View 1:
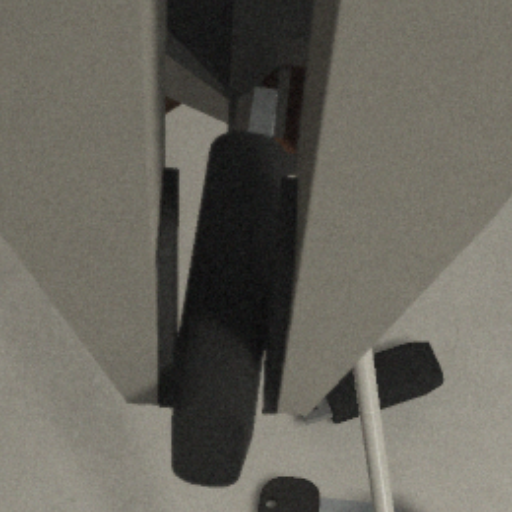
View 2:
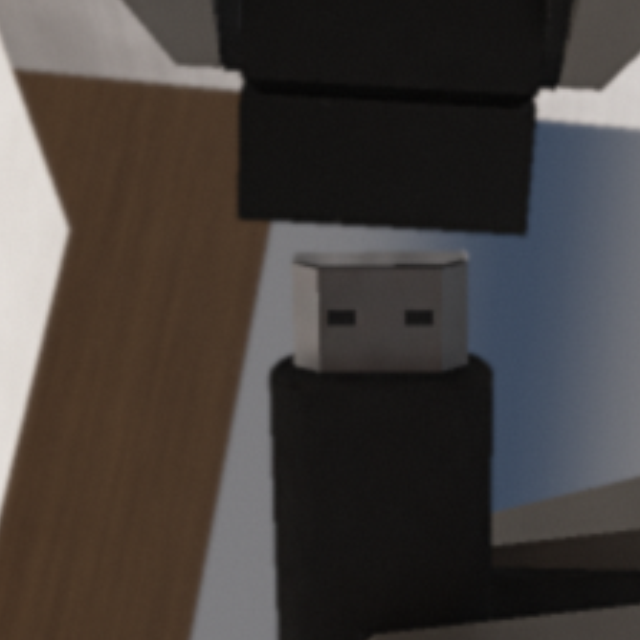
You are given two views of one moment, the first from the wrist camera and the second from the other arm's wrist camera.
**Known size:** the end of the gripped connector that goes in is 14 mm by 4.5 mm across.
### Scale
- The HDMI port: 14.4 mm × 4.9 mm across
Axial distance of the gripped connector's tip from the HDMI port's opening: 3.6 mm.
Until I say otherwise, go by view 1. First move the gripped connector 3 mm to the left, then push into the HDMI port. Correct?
Not yet. That move goes the wrong way. Tilt the gripped connector's rear end 4.3° to the right and 3.7° away from the viewer, pivoting on its tip. Move the gripped connector 3 mm to the right. Then slide it straight in.
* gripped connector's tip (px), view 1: (255, 131)
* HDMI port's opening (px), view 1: (281, 110)
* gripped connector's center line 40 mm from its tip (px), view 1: (214, 399)
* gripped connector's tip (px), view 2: (379, 258)
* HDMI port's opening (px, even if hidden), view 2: (383, 202)
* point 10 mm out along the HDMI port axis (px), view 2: (377, 318)
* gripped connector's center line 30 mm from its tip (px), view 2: (384, 601)
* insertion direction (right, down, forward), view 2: [0.06, -0.90, -0.42]
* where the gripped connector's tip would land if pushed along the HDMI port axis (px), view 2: (382, 214)
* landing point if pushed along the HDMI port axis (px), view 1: (256, 108)
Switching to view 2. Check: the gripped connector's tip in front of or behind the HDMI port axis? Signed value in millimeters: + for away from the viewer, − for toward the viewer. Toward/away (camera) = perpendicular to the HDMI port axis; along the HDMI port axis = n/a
-3
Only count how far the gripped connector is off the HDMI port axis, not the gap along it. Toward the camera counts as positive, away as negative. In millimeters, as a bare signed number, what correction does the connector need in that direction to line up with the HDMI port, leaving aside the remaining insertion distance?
-3
